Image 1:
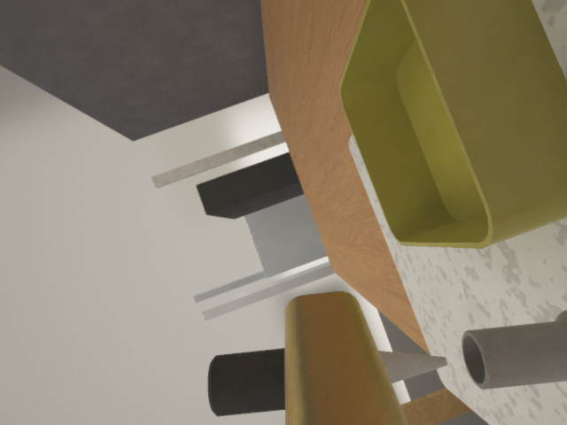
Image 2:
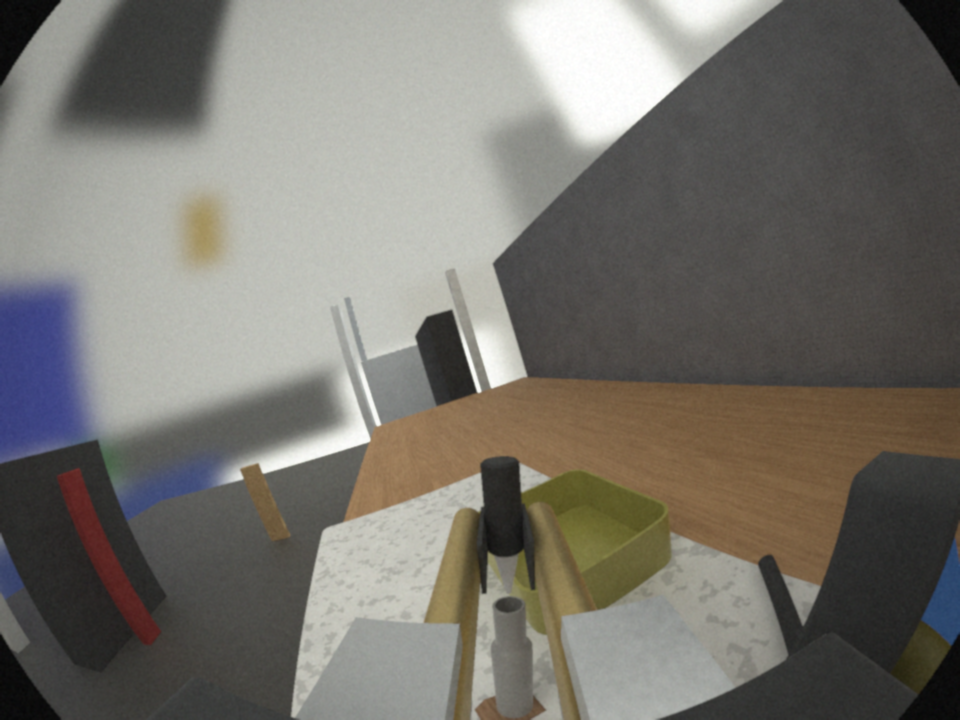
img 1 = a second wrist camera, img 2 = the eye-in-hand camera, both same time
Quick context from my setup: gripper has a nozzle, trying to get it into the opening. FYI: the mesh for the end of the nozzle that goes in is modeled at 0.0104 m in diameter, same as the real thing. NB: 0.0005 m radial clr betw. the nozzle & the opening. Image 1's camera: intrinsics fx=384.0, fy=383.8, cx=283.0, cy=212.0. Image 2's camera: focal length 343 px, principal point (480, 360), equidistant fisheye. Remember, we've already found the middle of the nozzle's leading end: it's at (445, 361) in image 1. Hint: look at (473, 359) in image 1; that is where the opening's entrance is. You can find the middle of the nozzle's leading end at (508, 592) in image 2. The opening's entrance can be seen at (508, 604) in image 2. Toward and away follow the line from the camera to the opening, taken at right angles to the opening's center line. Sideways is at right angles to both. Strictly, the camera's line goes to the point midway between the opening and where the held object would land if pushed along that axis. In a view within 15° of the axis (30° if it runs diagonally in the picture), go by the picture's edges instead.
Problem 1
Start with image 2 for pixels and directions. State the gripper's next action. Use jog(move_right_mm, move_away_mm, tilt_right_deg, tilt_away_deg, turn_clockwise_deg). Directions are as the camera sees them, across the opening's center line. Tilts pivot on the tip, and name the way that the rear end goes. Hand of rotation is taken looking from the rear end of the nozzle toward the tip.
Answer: jog(-0.3, 0.0, 0, 0, 0)
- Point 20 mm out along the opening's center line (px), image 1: (393, 367)
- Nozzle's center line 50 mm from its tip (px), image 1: (249, 381)
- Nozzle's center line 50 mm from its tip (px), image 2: (501, 483)
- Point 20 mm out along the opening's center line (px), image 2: (506, 567)
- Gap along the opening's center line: 7 mm
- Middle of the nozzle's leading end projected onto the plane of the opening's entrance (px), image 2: (509, 604)
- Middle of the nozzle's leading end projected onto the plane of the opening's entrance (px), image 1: (473, 358)
